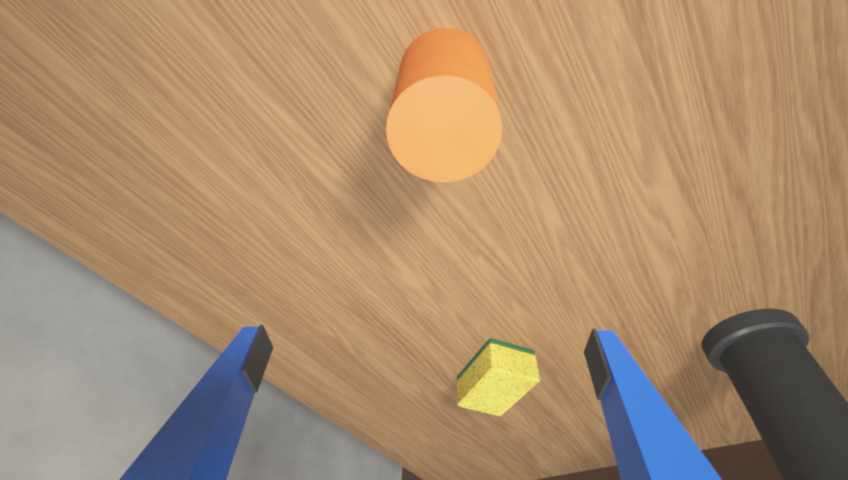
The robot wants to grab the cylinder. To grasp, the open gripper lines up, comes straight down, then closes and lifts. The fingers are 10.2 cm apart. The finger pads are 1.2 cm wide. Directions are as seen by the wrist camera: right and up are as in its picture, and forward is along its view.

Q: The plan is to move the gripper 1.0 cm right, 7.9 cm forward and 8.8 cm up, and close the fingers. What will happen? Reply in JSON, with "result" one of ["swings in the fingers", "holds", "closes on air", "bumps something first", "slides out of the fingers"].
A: {"result": "closes on air"}

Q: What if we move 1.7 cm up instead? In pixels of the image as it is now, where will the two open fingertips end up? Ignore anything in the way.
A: (268, 282) and (587, 284)

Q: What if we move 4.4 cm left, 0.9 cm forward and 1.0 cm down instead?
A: (152, 358) and (446, 362)

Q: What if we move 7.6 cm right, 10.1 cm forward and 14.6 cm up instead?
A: (468, 37) and (653, 33)

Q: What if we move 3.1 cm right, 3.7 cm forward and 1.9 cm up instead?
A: (376, 269) and (629, 270)
